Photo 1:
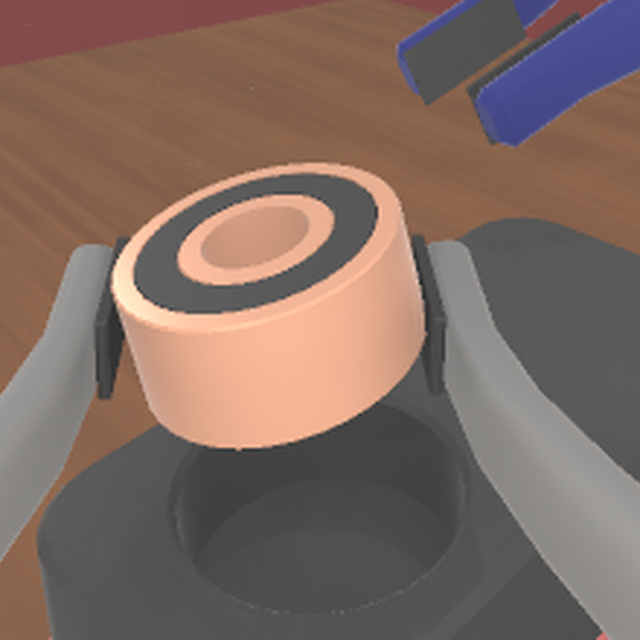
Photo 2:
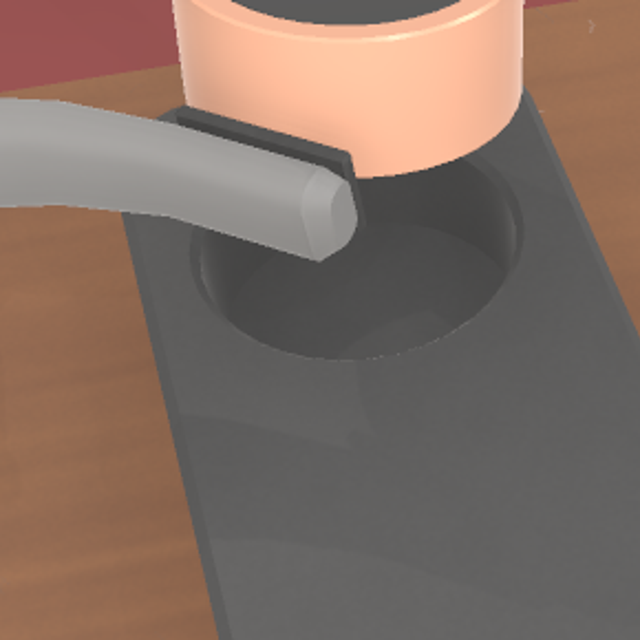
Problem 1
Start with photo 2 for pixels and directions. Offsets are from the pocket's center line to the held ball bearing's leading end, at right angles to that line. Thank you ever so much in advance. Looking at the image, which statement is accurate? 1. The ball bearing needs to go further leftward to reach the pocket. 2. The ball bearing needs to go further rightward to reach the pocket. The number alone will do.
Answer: 1
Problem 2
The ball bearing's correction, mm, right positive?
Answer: -2.3 mm
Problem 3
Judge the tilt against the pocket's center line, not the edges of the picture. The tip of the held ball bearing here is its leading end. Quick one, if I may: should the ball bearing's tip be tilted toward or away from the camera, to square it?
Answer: Away
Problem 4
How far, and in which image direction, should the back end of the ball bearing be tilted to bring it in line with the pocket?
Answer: 5° to the left
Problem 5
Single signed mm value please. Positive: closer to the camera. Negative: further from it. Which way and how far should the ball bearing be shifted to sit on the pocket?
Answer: 1.5
